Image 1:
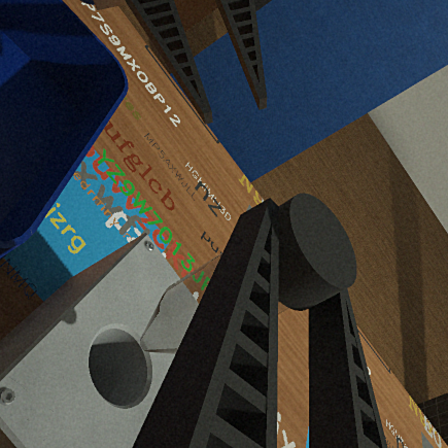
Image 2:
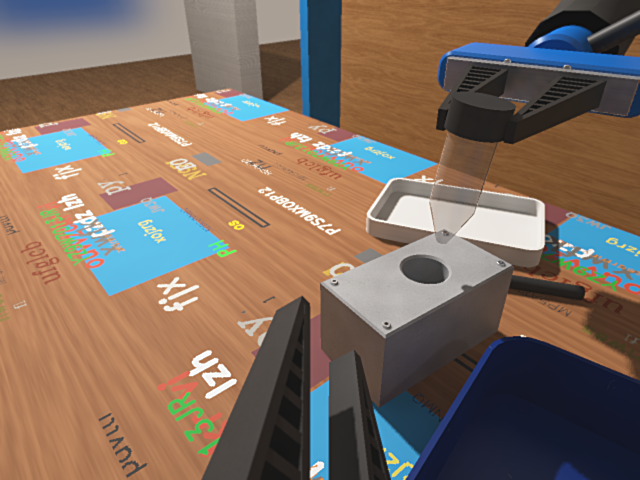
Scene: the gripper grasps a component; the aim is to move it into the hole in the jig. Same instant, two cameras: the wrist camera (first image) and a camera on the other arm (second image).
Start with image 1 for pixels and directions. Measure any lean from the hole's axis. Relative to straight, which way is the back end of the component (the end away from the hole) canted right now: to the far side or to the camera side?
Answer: Camera side
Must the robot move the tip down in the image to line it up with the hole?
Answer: Yes
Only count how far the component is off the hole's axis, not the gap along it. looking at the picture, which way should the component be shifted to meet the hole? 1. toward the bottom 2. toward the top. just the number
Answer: 1
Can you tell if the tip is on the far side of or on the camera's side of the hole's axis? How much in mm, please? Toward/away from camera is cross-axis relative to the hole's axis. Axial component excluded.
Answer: Camera's side, 6.0 mm
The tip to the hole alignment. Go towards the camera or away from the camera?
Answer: Away
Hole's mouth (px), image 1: [122, 364]
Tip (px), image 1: [147, 342]
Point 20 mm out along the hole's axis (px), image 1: [163, 343]
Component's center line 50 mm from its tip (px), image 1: [255, 279]
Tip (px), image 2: [441, 241]
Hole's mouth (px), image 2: [425, 268]
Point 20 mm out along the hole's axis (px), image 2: [429, 238]
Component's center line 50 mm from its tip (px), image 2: [467, 154]
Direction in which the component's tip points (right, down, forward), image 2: [-0.11, 0.84, 0.53]
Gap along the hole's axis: 19.0 mm
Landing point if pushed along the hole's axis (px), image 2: [437, 269]
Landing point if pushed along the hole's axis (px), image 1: [107, 363]
